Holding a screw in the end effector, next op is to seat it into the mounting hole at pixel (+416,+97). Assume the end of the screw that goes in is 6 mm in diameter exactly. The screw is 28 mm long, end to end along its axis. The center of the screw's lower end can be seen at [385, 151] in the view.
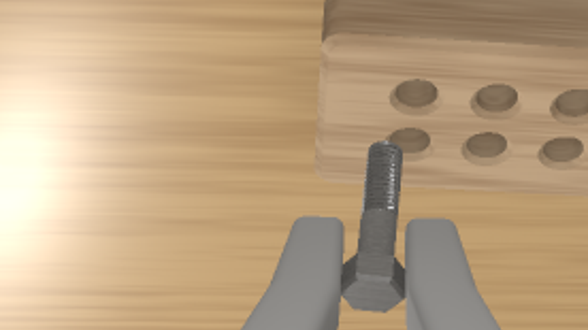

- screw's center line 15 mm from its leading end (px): [378, 226]
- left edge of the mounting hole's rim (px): [395, 97]
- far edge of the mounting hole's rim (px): [416, 112]
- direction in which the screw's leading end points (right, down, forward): [0.06, -0.68, 0.73]
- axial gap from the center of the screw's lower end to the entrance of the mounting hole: 10.6 mm
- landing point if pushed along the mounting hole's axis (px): [386, 103]
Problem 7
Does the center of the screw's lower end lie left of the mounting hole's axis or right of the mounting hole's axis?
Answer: left
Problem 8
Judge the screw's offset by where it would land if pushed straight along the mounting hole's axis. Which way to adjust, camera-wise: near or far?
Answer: Near.
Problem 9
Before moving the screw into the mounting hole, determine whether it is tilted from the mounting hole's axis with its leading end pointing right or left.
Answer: right
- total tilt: 4°
